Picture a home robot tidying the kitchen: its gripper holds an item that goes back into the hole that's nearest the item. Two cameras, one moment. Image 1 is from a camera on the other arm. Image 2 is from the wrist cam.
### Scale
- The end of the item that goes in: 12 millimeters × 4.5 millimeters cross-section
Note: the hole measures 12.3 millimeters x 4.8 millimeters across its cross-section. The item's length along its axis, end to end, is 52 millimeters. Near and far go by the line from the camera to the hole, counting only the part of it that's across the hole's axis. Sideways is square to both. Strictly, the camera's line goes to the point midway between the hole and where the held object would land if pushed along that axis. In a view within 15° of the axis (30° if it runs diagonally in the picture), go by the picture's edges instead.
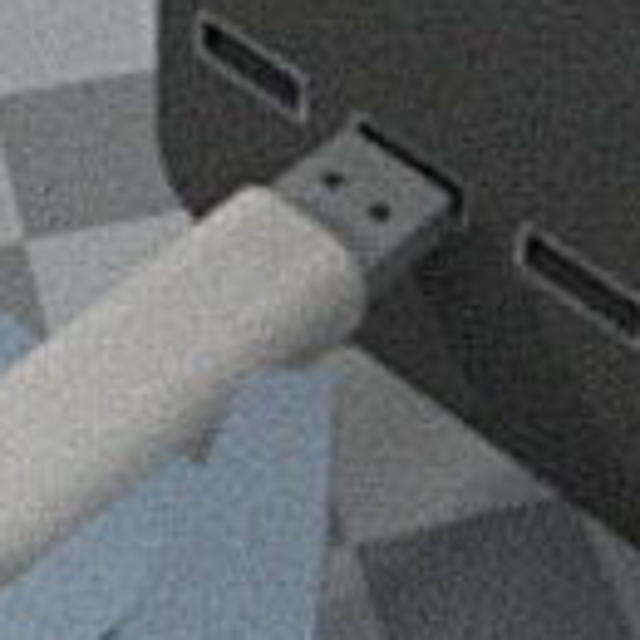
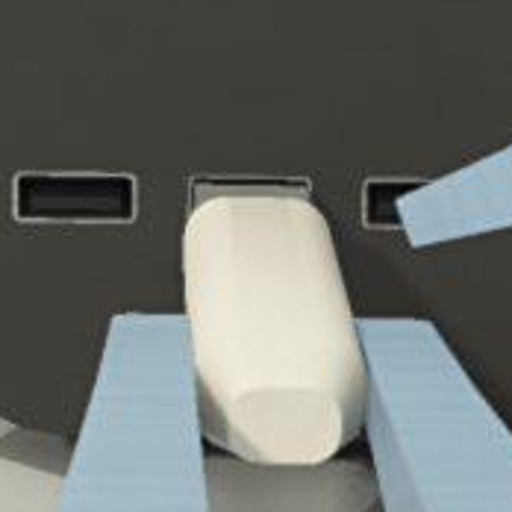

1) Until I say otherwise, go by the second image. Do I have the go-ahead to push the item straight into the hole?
Yes. It's lined up and straight, so slide it straight in.
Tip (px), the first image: [398, 179]
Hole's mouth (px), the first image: [409, 170]
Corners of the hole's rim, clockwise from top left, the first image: [357, 115], [466, 187], [462, 226], [354, 153]
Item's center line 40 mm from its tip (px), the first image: [53, 457]
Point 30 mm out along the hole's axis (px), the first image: [163, 370]
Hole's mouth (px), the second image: [249, 200]
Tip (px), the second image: [250, 205]
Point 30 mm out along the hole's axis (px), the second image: [268, 307]
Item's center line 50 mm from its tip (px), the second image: [282, 412]
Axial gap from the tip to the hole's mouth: 1 mm
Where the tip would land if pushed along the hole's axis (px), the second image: [249, 200]
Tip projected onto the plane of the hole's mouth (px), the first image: [409, 170]
